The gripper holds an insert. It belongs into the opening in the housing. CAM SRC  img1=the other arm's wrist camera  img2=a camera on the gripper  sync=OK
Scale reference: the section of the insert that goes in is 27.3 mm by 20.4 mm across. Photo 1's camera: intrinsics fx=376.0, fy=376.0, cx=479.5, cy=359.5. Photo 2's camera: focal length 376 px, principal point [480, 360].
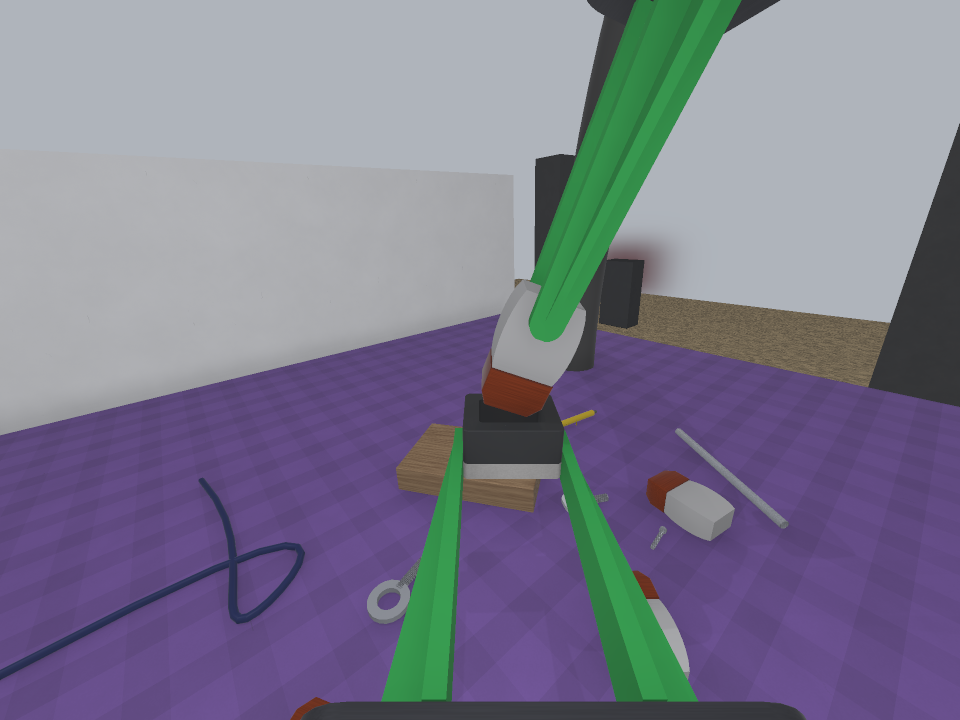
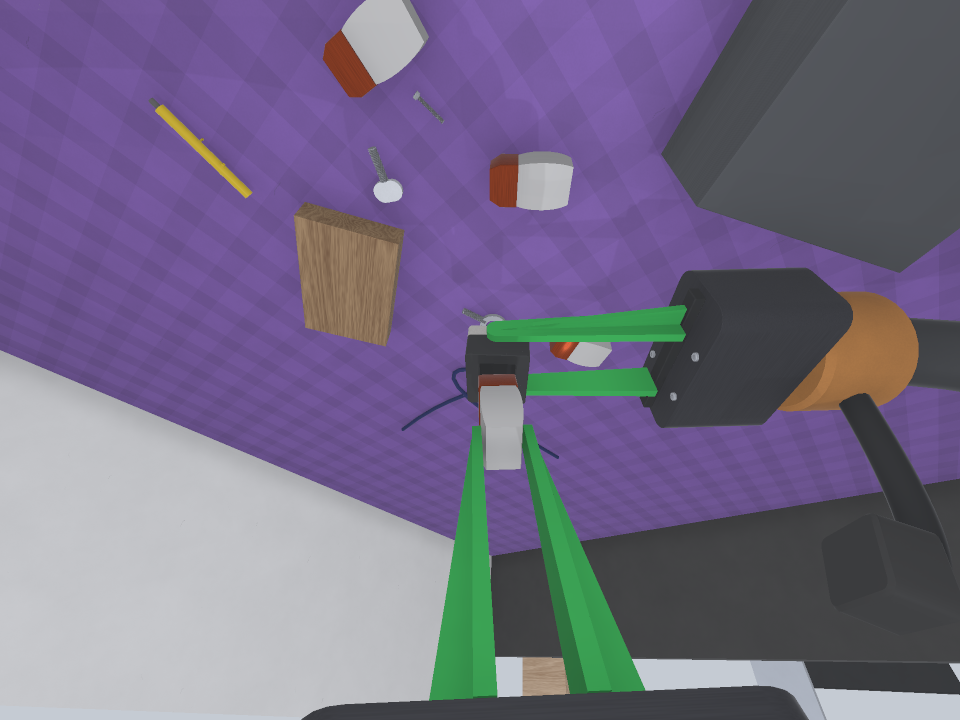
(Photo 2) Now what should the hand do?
Tilt the insert's rear end 5° left and 20° away from the camera, pivoting on its tip. Shift the insert 3 mm toward the camera. Then push it straight in.

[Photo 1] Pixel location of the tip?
[505, 401]

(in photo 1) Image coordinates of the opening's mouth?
[510, 410]

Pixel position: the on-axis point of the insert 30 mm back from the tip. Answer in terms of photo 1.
[531, 343]

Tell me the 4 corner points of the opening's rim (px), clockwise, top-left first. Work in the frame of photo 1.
[478, 399], [538, 399], [546, 422], [478, 422]

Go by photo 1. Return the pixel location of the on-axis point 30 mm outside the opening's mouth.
[512, 347]

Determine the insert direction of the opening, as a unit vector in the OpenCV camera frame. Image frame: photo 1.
[0.00, 0.94, 0.35]

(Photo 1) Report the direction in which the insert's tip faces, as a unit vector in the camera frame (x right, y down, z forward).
[-0.33, 0.84, 0.42]

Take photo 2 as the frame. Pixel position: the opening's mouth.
[496, 381]

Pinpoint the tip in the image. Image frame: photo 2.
[495, 389]

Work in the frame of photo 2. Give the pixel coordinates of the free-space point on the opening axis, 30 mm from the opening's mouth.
[494, 424]

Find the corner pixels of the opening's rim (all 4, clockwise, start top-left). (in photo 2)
[477, 363], [517, 364], [514, 397], [478, 396]

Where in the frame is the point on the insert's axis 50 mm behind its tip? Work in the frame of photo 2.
[503, 445]

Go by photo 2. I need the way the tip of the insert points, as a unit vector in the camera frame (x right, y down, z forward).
[-0.03, -0.44, 0.90]

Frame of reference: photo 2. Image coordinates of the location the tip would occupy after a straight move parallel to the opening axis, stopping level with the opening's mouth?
[496, 384]

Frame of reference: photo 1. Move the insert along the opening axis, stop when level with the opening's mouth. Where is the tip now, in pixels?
[504, 409]
